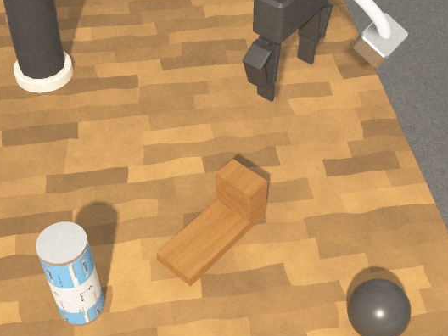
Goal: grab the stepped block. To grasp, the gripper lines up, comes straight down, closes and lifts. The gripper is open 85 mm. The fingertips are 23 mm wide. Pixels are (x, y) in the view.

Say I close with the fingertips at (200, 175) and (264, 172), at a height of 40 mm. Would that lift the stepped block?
No
